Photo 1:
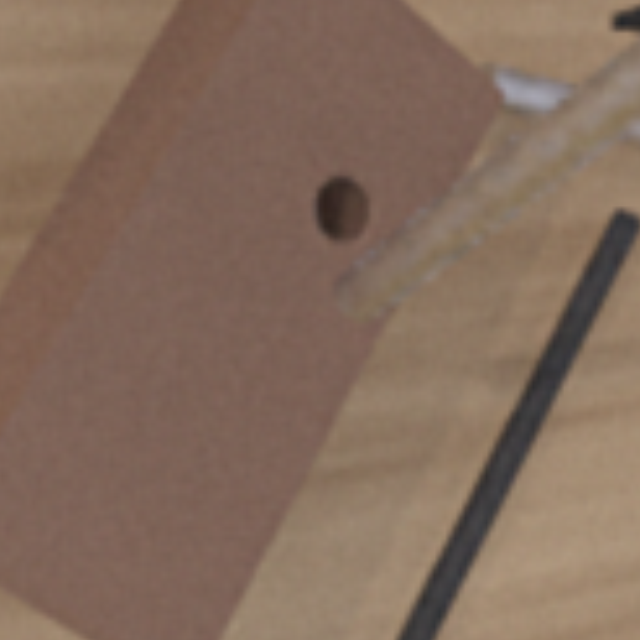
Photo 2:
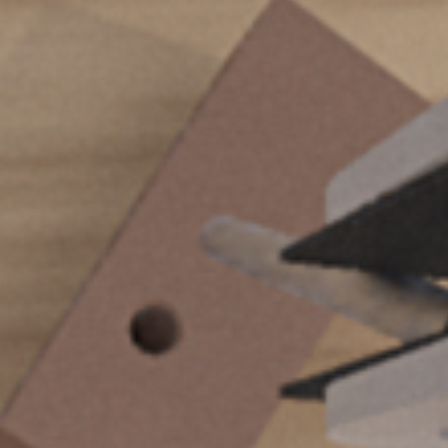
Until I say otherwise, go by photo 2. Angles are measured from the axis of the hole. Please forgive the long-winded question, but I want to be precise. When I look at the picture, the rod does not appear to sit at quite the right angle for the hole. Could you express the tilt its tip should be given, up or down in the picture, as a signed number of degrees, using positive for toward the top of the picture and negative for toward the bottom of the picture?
-23°
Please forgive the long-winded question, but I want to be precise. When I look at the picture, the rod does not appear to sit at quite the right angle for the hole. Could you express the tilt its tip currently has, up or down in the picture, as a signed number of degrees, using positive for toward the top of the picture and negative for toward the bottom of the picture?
+23°
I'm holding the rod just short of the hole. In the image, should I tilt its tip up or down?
Down
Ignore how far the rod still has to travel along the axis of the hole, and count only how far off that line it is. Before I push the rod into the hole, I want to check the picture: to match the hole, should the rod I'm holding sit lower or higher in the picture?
lower
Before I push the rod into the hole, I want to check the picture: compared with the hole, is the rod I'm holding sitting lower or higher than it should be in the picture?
higher
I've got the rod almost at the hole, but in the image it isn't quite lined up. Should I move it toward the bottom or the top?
bottom
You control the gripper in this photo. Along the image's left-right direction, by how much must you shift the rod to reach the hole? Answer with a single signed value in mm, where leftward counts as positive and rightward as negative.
+4.5 mm
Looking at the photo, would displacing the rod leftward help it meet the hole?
Yes
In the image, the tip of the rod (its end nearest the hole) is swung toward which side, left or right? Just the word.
right
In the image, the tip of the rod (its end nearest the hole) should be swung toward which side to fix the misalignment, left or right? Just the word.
left
